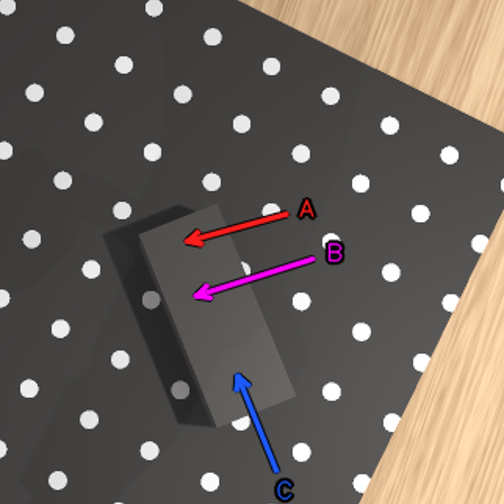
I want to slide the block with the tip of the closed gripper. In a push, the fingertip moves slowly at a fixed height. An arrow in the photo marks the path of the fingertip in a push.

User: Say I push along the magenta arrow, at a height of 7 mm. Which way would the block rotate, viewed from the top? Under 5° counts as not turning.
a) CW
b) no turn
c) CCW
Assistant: c

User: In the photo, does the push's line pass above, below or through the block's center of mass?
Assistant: Above it

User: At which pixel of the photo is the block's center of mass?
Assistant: [214, 318]

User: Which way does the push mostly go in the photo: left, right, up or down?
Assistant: left
